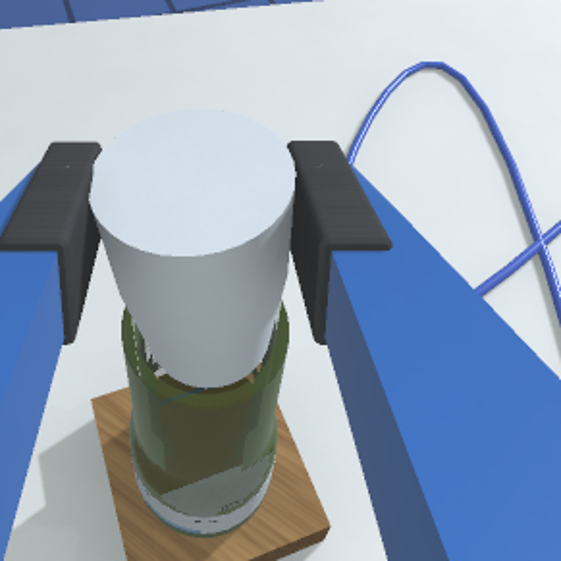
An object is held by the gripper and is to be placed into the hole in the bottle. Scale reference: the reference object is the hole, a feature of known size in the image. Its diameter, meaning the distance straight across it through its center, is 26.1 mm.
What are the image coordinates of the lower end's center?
[209, 329]

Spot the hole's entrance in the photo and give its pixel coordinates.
[205, 323]

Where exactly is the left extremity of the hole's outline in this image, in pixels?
[134, 320]

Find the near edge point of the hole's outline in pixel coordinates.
[203, 394]

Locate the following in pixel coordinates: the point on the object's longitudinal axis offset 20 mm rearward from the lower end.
[199, 249]

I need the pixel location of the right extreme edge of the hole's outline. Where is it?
[276, 325]

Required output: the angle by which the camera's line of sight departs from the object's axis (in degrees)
33

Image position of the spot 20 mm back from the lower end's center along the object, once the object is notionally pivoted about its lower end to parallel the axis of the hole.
[211, 258]

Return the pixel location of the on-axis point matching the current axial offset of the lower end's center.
[205, 285]

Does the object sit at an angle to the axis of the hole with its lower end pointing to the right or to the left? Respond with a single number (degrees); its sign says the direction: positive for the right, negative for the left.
+5

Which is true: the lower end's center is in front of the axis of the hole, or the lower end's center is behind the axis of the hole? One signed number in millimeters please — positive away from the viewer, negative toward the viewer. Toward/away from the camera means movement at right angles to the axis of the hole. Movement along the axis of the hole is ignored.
-8.0

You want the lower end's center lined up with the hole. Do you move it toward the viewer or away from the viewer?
Away

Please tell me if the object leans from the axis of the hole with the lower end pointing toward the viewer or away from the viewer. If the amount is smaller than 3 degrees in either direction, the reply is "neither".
Toward
